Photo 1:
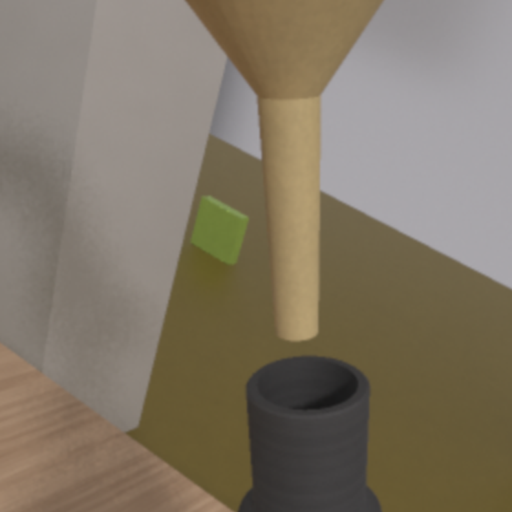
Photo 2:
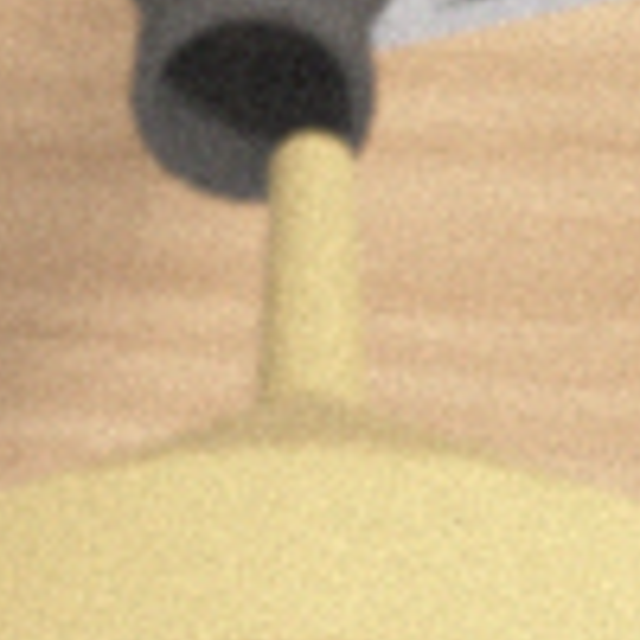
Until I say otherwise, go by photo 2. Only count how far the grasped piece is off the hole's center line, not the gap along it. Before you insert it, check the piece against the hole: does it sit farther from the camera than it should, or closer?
Closer

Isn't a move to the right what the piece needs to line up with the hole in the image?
No
